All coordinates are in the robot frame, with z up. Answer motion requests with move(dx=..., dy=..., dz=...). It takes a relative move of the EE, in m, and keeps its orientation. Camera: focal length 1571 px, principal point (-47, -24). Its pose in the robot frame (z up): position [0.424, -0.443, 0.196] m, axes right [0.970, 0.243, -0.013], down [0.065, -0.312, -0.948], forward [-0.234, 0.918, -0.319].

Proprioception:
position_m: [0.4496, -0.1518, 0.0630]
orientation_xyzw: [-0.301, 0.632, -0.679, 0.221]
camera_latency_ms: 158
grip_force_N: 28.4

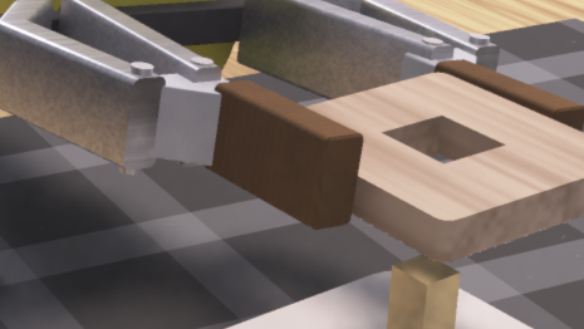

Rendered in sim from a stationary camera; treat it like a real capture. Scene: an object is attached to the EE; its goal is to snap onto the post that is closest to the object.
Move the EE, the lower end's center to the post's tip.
move(dx=-0.0009, dy=-0.0010, dz=-0.0197)
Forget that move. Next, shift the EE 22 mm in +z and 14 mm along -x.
move(dx=-0.0140, dy=0.0000, dz=0.0220)
